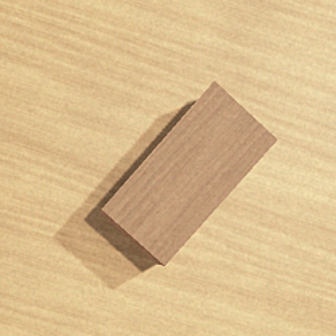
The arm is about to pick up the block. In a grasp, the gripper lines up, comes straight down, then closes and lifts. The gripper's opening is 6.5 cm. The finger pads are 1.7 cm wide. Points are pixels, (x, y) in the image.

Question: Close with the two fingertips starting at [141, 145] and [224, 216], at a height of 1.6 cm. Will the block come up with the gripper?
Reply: Yes
